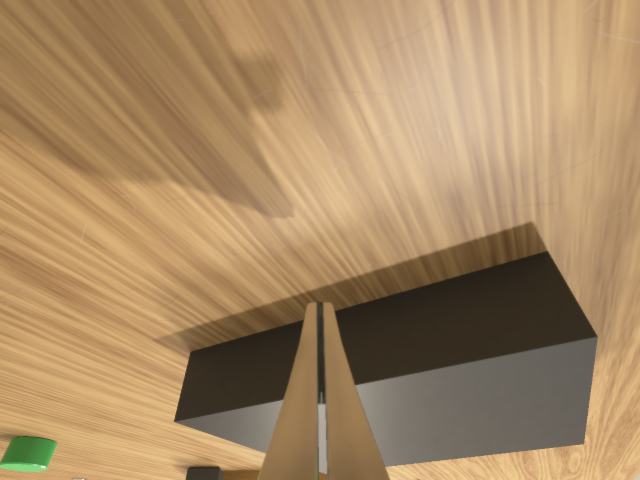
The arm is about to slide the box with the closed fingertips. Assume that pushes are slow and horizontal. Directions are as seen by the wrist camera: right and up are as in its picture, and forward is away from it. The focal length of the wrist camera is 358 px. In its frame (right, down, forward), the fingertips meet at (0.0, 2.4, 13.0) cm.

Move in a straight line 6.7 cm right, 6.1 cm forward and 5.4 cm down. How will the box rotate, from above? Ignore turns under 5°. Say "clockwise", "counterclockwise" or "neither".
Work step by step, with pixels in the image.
The push goes from (319, 306) to (445, 385).
In the image, it goes mostly right.
The center of mass is at (398, 400). Projected to the push's height, it's at (401, 420).
The push's line passes above the center of mass.
Pushing right, above the center of mass, turns it clockwise.
Answer: clockwise

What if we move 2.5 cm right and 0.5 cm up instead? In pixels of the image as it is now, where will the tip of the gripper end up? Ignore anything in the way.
(388, 292)

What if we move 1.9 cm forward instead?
(319, 297)

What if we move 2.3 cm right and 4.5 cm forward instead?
(367, 289)
